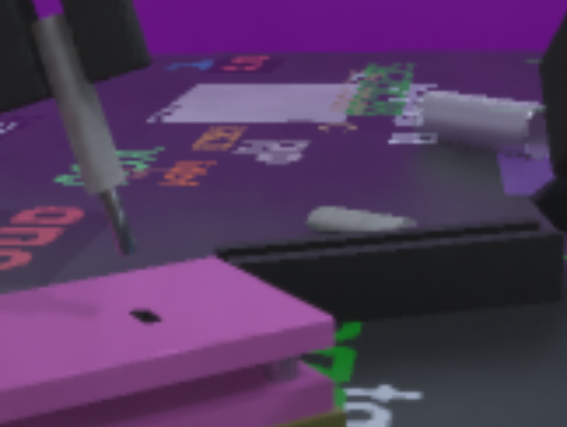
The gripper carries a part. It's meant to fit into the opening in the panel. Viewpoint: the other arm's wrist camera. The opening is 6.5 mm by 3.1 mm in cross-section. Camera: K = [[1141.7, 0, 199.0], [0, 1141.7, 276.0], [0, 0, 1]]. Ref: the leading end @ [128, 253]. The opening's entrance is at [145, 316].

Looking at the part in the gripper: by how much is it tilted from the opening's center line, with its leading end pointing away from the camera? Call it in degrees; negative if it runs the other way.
-7.8

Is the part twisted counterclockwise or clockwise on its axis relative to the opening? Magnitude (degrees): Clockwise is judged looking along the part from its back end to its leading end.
Hard to tell from this view: somewhere between 54.0° clockwise and 13.0° clockwise. I'd look again from closer, or from another side.

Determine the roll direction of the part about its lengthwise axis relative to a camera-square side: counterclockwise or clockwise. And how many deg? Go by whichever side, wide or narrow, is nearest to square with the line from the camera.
Unclear from this view: somewhere between 33.0° clockwise and 8.0° counterclockwise. I'd look again from closer, or from another side.

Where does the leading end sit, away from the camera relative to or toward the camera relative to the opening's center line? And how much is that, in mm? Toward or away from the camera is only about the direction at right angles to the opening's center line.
toward, 1 mm

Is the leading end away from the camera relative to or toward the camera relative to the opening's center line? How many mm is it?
toward, 1 mm

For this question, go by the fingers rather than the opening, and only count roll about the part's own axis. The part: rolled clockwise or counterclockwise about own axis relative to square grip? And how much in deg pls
Can't tell exactly from this view: somewhere between 6.0° clockwise and 35.0° counterclockwise. I'd look again from closer, or from another side.

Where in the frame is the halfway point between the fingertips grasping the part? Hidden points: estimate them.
[75, 89]

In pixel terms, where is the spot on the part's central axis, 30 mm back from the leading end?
[58, 44]

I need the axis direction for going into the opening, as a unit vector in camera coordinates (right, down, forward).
[0.03, 0.95, 0.30]

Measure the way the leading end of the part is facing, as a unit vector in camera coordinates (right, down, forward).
[0.30, 0.94, 0.18]

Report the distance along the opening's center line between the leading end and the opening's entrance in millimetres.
10 mm

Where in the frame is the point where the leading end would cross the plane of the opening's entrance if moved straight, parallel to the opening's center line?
[132, 318]

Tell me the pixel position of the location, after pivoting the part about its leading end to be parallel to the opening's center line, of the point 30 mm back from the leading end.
[116, 34]
